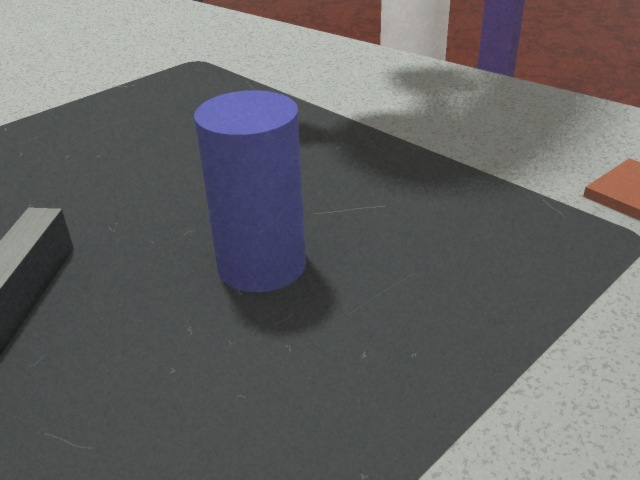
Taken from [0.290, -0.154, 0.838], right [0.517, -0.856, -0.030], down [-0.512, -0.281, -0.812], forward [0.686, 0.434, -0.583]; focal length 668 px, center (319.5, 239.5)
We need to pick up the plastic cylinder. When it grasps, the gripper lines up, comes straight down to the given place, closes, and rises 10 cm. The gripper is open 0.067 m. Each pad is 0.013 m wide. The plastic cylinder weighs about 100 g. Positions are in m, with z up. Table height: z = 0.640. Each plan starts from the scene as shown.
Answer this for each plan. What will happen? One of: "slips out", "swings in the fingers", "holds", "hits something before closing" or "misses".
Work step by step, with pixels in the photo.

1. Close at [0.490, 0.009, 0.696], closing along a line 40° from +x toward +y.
Open fingertips: [241, 129] and [253, 203]
Their height above the table: 0.056 m
Way in: clear.
The fingers overlap it by 0.024 m from their tips.
Width at the pads: 0.042 m
Once gripped, the pads press on it head-on.
Weight: about 100 g
Center of mass: [254, 193], 0.002 m horizontally from the middle of where it's gripped
The pads can hold that.
Answer: holds

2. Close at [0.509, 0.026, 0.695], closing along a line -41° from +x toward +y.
Open fingertips: [168, 151] and [309, 127]
Their height above the table: 0.055 m
Way in: clear.
The fingers overlap it by 0.025 m from their tips.
They meet a corner or a slope.
That's too steep for friction to hold.
Answer: slips out

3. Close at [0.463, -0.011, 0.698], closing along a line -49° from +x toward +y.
Open fingertips: [159, 210] and [330, 190]
Their height above the table: 0.058 m
Way in: clear.
Between the pads: nothing. They close 0.006 m to the side of it.
Answer: misses
